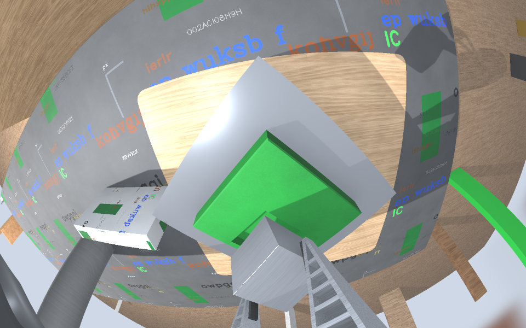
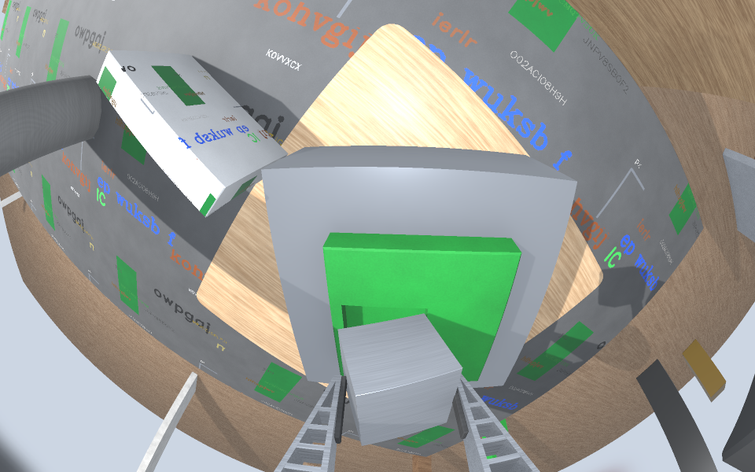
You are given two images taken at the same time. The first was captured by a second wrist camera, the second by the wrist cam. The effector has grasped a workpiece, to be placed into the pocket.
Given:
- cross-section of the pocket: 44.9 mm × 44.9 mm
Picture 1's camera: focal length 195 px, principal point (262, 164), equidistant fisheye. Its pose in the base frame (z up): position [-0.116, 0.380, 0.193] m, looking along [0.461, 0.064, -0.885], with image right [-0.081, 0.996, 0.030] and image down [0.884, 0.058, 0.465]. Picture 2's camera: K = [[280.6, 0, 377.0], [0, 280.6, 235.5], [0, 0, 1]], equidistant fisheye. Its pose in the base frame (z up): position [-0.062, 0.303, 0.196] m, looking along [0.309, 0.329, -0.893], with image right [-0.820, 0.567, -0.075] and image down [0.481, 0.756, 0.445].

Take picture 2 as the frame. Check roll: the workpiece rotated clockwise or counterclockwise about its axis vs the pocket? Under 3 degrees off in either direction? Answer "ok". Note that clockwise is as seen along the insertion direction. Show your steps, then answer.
Across its leading end, its midline runs from (341, 360) to (420, 344)
Matched to the pocket, that would run from (341, 360) to (420, 344)
So it's rolled about 0°
=> ok
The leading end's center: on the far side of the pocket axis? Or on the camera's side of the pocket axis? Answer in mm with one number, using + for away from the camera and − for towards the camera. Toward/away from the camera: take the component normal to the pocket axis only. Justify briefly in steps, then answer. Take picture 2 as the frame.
Picture 2: leading end at (382, 353), pocket at (384, 336)
Picture 1: leading end at (269, 250), pocket at (269, 238)
Let g be the gap along the axis, d the offset away from picture 2's camera, and s the offset to the right in picture 2
s ≈ 0.0 mm
In picture 2 it looks 8.8 mm out along the axis: 0.73 g + 0.68 d = 8.8
In picture 1 it looks 0.1 mm across the axis (right is positive): 0.7 d + 0.71 s = 0.1
Solving: g = 11.9 mm, d = 0.1 mm
=> +0.1
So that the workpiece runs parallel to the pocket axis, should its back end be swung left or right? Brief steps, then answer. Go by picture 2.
Leading end at (382, 353)
30 mm back along its center line: (401, 395)
If it were straight, that would be at (378, 400)
The difference has a component of 22.0 px right
At about 2.19 px/mm, that's 22.0 / 2.19 = 10.0 mm
Its back end leans asin(10.0 / 30) = 19° that way, so its leading end points left
=> left
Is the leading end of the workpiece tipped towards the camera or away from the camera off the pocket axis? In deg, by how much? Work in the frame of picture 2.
away, 6 degrees
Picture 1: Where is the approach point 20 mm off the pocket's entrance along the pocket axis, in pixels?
(270, 258)
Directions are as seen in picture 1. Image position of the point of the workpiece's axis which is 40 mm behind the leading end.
(283, 284)
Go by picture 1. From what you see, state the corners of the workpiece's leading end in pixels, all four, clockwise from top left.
(264, 215), (307, 240), (274, 277), (230, 257)
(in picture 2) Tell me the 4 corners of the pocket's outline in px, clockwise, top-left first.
(341, 304), (428, 308), (420, 362), (347, 358)
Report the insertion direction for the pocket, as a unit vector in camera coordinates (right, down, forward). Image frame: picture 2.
[0.08, -0.44, 0.89]
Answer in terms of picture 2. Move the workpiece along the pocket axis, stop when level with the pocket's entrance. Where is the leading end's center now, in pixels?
(383, 337)
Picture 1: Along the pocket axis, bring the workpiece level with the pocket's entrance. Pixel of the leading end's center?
(269, 238)
